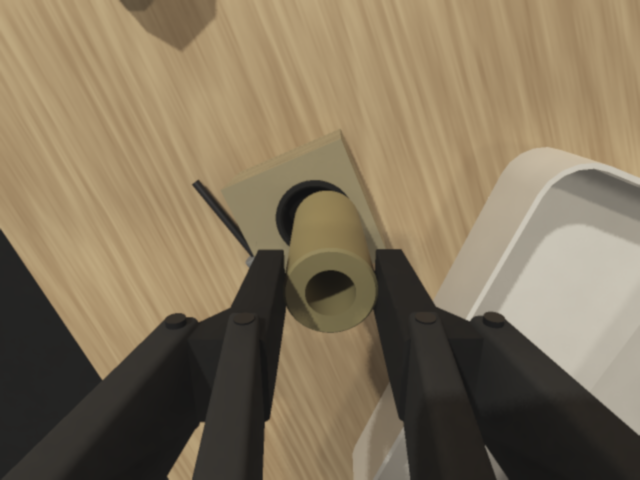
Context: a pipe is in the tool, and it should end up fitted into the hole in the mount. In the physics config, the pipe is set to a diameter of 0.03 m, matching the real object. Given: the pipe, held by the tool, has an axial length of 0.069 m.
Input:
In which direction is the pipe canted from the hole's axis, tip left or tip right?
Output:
left
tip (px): (327, 222)
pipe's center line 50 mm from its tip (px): (329, 268)
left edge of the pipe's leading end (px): (294, 218)
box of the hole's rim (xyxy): [282, 187, 347, 250]
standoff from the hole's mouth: 3.3 mm
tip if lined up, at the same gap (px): (314, 222)
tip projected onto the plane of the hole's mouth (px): (327, 220)
